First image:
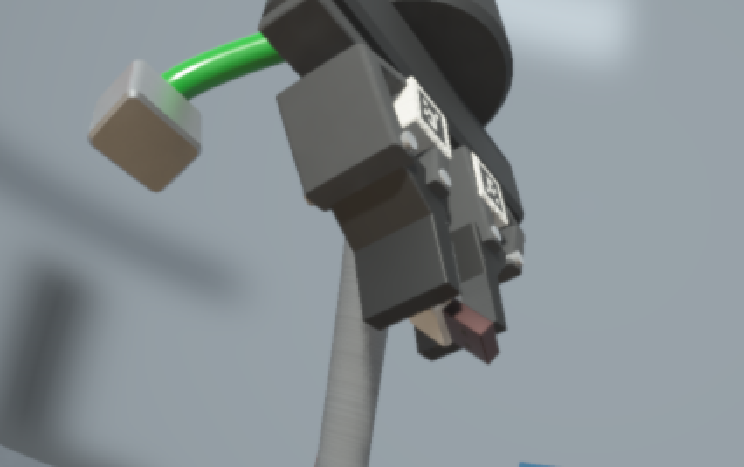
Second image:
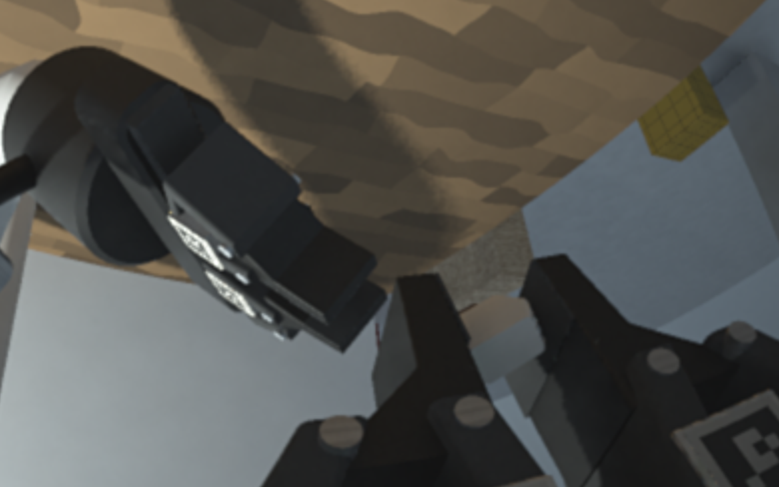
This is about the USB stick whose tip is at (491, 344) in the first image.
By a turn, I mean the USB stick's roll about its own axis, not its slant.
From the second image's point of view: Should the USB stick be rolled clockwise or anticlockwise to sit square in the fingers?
clockwise
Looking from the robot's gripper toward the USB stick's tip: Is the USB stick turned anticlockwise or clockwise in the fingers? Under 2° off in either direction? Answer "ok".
anticlockwise
